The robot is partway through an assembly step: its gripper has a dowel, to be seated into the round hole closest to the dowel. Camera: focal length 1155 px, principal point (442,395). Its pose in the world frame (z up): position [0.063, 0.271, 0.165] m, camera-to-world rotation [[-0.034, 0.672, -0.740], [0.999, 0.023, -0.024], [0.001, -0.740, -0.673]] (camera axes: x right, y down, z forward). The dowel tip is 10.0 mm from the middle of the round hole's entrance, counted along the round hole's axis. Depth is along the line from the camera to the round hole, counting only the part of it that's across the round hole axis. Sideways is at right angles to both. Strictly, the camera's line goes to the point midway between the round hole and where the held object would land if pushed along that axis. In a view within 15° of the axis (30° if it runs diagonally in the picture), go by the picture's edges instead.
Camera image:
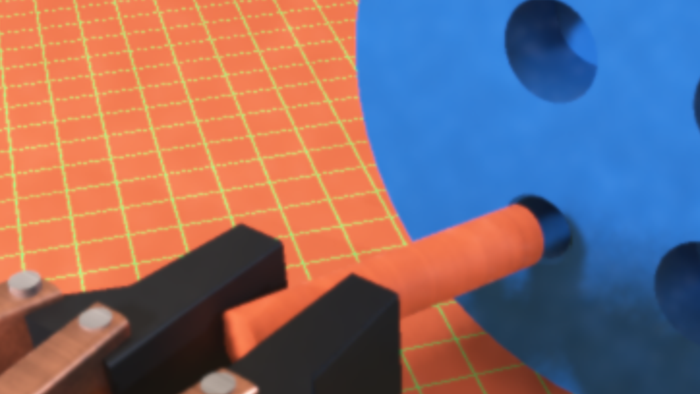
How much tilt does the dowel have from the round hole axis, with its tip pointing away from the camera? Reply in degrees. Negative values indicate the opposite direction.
-4.6

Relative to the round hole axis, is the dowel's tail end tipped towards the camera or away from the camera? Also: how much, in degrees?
4.6 degrees away

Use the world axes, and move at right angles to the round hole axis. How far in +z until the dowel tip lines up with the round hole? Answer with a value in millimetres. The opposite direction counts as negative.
-5.4

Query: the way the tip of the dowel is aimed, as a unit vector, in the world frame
[-0.66, 0.74, -0.09]

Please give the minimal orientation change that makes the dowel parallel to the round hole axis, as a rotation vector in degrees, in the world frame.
[3, 4, 14]

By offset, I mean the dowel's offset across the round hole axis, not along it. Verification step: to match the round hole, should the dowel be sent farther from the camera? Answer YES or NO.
YES

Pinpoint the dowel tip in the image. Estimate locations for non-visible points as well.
(521,235)

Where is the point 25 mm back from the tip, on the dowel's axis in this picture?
(410,279)

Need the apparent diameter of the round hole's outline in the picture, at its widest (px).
69

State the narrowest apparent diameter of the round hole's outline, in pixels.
50

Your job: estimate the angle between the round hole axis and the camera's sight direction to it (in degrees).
44.2

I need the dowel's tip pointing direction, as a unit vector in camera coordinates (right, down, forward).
[0.77, -0.36, 0.53]

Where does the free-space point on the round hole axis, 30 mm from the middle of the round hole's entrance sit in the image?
(443,310)

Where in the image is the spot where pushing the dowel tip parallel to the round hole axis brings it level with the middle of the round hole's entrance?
(551,209)

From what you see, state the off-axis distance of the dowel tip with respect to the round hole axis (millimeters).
5.9
